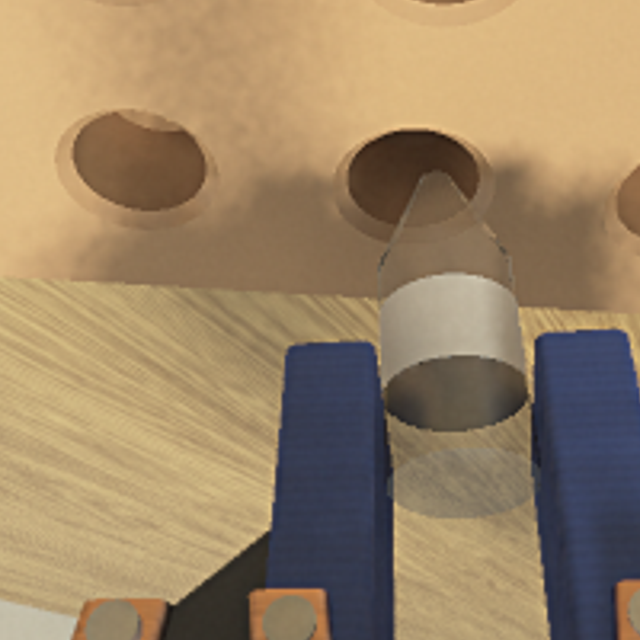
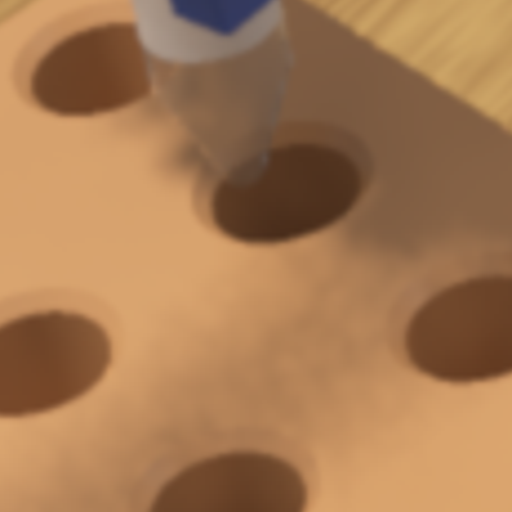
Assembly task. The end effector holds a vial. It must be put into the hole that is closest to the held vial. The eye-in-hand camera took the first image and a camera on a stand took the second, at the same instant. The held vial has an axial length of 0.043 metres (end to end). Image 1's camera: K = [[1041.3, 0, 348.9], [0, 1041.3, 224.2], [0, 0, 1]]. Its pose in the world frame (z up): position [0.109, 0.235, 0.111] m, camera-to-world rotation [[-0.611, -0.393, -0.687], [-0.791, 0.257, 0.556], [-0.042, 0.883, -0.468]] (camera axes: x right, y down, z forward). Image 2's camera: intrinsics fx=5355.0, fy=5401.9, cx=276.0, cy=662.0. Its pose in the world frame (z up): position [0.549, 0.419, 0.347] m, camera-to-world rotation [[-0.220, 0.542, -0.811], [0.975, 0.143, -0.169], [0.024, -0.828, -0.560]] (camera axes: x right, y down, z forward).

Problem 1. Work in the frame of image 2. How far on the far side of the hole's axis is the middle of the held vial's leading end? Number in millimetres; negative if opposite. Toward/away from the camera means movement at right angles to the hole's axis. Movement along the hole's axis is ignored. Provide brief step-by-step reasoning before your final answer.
Image 2: tip at (245, 176), hole at (282, 182)
Image 1: tip at (435, 182), hole at (413, 189)
Let g be the gap along the axis, d the offset away from image 2's camera, and s the offset to the right in image 2
s ≈ -4.0 mm
In image 2 it looks 1.8 mm out along the axis: 0.78 g + 0.62 d = 1.8
In image 1 it looks 3.0 mm across the axis (right is positive): 0.82 d - 0.57 s = 3.0
Solving: g = 1.6 mm, d = 0.9 mm
Answer: 0.9
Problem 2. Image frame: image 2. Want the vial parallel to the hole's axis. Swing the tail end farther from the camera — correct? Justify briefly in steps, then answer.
If it were straight, the vial would be seen about 52° from end-on
It's seen about 56° from end-on
Its tail end leans 56 - 52 = 4° farther from the camera, so its tip points closer to the camera
Answer: No
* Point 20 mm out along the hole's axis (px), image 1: (416, 301)
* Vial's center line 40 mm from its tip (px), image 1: (461, 455)
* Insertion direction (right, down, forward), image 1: [0.03, -0.71, 0.71]
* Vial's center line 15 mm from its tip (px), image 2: (221, 69)
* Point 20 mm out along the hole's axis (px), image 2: (245, 48)
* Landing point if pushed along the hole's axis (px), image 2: (248, 187)
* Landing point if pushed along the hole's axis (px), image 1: (435, 173)
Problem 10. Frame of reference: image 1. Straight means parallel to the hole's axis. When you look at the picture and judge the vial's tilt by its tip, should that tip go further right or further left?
The tip should go further right.
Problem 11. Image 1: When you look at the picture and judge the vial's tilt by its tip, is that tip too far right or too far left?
The tip is too far left.
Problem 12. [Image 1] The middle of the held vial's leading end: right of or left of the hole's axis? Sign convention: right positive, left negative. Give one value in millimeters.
3.0
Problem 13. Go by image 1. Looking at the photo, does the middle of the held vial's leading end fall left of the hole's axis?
No
